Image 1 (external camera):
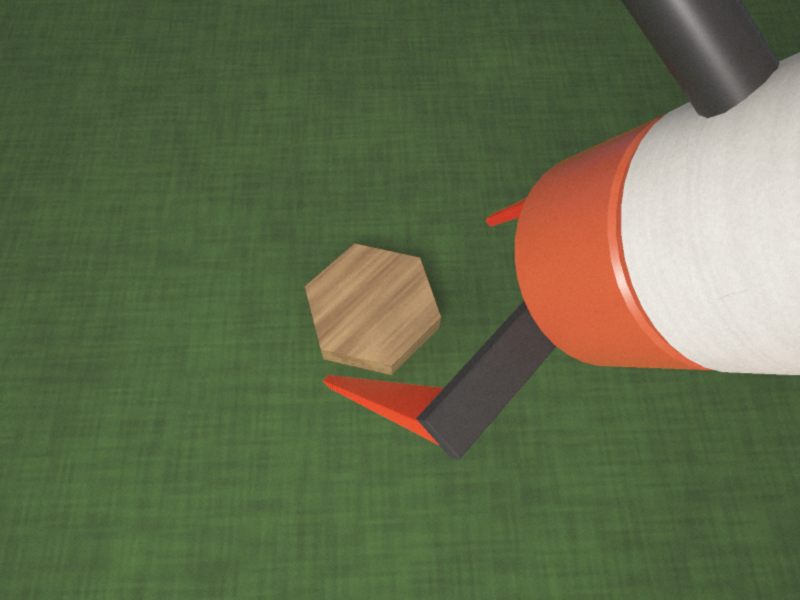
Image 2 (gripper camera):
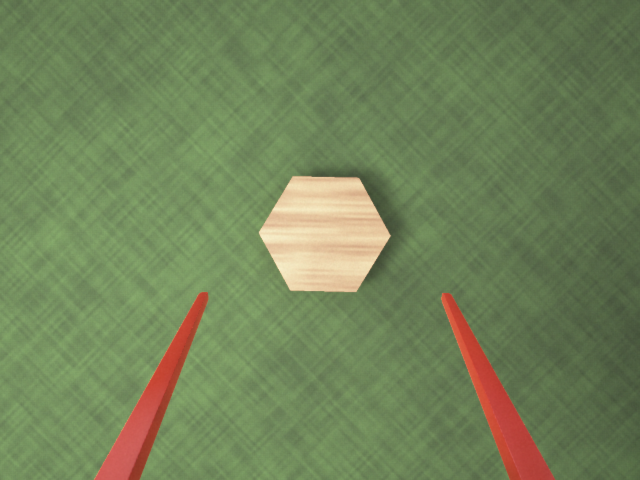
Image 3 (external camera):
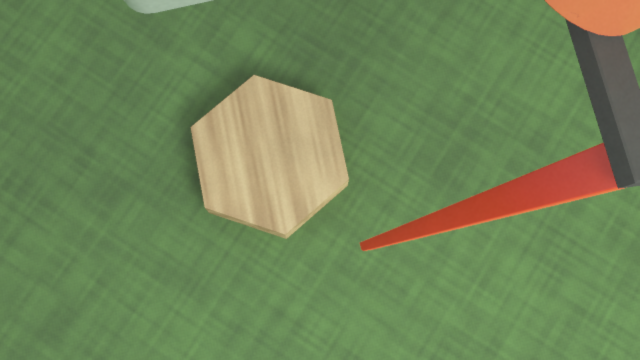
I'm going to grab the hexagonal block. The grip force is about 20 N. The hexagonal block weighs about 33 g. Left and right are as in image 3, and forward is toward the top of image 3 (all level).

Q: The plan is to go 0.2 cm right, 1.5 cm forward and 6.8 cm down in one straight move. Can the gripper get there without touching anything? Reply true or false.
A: false
